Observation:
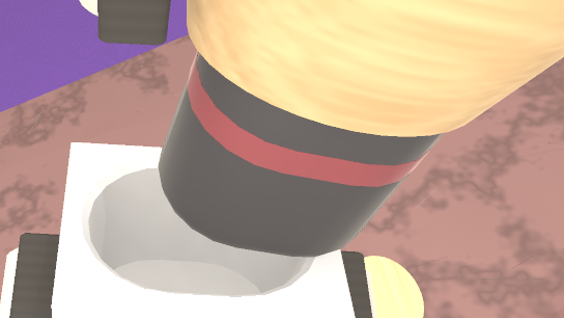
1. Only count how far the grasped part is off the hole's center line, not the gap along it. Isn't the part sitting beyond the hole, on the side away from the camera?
Yes
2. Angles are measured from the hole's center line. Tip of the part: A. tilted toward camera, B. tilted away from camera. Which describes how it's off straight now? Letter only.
B
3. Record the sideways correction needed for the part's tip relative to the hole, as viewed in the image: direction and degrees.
Right, 10°
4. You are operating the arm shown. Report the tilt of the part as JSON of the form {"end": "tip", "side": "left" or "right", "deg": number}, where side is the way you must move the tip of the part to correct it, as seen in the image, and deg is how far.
{"end": "tip", "side": "right", "deg": 10}
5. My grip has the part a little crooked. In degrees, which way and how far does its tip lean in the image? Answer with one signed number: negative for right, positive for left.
10°
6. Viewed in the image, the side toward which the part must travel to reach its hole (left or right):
Left
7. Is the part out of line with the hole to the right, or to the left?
right
